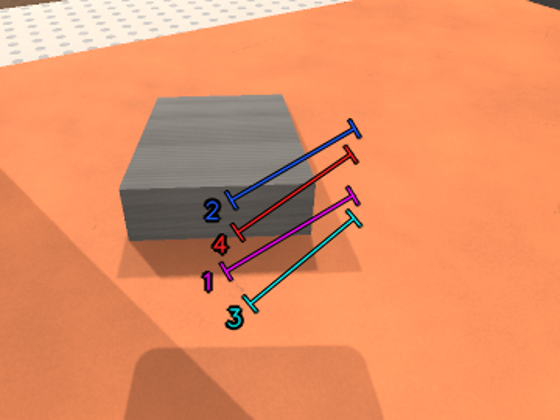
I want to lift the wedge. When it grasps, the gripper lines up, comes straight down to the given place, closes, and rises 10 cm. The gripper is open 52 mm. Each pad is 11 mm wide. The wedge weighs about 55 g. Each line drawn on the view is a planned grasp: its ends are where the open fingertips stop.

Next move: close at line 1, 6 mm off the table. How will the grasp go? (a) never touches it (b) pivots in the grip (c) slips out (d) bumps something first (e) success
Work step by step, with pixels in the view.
Open fingertips: [226, 271] and [352, 195]
Way in: clear.
The fingers overlap it by 15 mm from their tips.
They meet a corner or a slope.
That's too steep for friction to hold.
Answer: c
